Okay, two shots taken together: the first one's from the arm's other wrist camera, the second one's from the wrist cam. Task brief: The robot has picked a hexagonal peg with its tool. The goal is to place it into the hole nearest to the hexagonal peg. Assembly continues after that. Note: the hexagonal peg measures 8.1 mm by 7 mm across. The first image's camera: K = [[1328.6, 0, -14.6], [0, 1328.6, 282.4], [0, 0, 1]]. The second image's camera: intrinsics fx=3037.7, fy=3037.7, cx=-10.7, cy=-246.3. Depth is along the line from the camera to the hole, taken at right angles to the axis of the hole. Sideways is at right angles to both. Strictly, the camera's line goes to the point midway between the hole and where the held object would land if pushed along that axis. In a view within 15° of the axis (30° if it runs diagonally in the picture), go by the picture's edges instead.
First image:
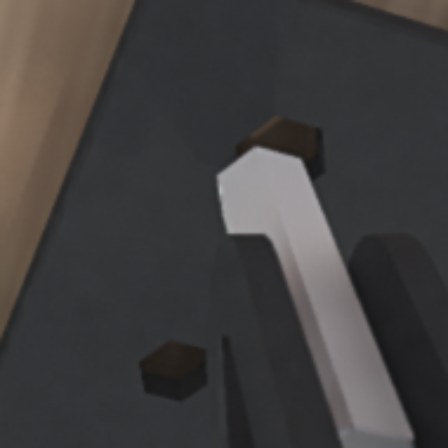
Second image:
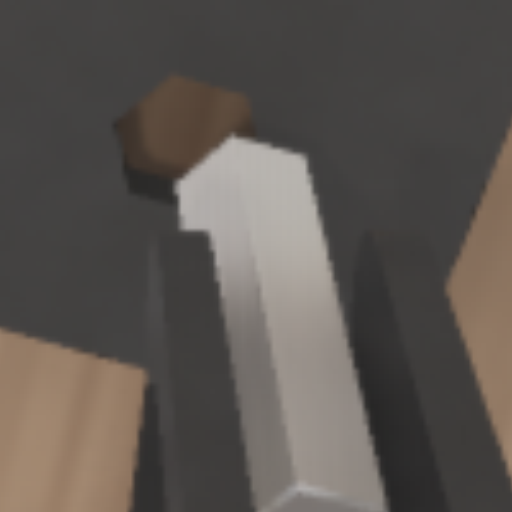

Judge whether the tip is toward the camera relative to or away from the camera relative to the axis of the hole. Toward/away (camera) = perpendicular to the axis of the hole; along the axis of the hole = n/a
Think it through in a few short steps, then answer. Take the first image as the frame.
The first image: tip at (261, 186), hole at (281, 159)
The second image: tip at (247, 201), hole at (187, 144)
Let g be the gap along the axis, d the offset away from the first image's camera, and s the offset to the right in the first image
s ≈ -2.4 mm
In the first image it looks 1.5 mm out along the axis: 0.51 g + 0.86 d + 0.02 s = 1.5
In the second image it looks 3.4 mm out along the axis: 0.43 g - 0.87 d + 0.24 s = 3.4
Solving: g = 5.9 mm, d = -1.7 mm
Final answer: toward
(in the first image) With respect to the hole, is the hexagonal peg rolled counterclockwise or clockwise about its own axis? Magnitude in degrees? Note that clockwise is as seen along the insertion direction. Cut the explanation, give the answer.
counterclockwise, 1°
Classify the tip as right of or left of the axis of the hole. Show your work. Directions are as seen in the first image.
Tip at (261, 186), hole at (281, 159)
Gap along the axis ≈ 5.9 mm
Pushed straight in, it lands at (249, 153)
Its miss has a component of 27.8 px left
Scale that way ≈ 11.62 px/mm
Offset = 27.8 / 11.62 = 2.4 mm
Final answer: left
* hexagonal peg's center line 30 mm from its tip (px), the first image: (339, 414)
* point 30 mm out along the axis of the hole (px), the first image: (361, 364)
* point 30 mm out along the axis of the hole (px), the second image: (226, 421)
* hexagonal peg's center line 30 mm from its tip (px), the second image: (302, 495)
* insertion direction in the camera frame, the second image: [0.00, -0.30, 0.95]
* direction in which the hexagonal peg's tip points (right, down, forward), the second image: [0.00, -0.30, 0.96]
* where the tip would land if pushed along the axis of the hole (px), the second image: (239, 154)
